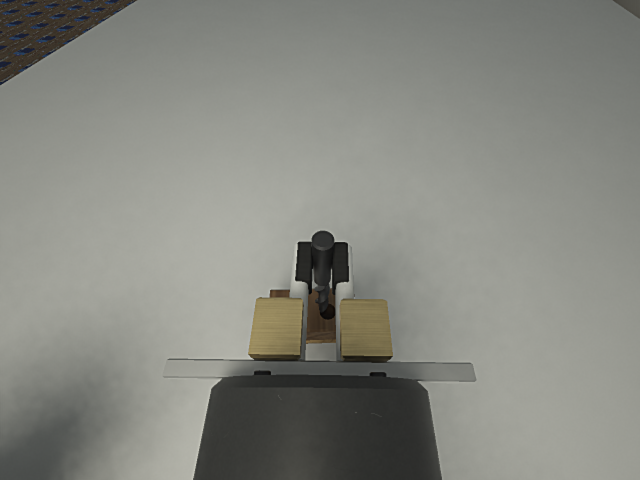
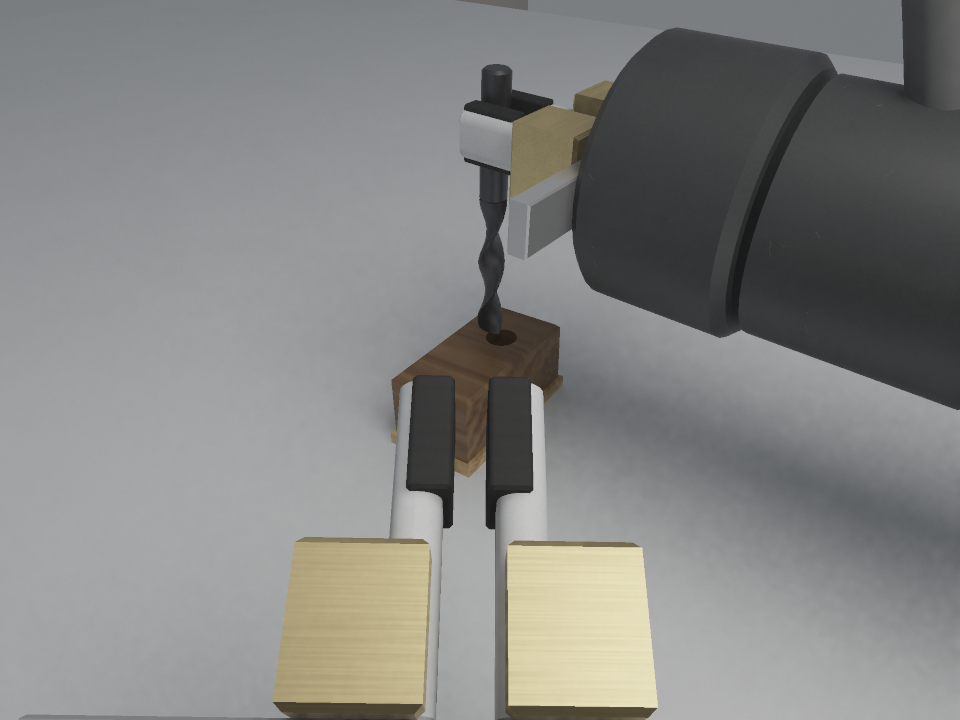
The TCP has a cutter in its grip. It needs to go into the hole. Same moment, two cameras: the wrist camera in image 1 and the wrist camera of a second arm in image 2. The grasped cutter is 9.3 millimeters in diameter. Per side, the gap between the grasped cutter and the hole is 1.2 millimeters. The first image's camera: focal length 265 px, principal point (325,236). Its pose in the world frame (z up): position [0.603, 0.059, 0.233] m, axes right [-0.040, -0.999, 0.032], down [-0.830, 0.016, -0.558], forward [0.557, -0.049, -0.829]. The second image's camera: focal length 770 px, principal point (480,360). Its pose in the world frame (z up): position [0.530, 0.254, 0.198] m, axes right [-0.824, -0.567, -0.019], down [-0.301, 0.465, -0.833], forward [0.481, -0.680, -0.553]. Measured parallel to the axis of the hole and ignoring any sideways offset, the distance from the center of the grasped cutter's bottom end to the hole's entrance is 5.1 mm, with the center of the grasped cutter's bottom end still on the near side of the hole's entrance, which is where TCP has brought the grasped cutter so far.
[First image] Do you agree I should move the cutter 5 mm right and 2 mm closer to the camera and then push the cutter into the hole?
No. Tilt the cutter's upper end 3° farther from the camera, pivoting on its lower end. Then make that move, and push it straight in.
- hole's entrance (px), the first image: (327,311)
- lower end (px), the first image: (321,306)
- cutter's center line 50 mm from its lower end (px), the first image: (322,279)
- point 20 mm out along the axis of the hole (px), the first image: (328,301)
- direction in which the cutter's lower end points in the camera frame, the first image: [-0.02, 0.51, 0.86]
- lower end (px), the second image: (489,329)
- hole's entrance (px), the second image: (501,337)
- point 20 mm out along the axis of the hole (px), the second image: (501,290)
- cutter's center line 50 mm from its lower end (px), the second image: (493,203)
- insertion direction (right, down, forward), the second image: [0.02, 0.83, 0.55]
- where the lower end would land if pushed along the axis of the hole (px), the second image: (489,340)
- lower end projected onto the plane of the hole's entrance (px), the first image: (321,308)

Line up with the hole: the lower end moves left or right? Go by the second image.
right

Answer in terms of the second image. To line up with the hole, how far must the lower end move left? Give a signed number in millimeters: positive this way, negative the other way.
-4
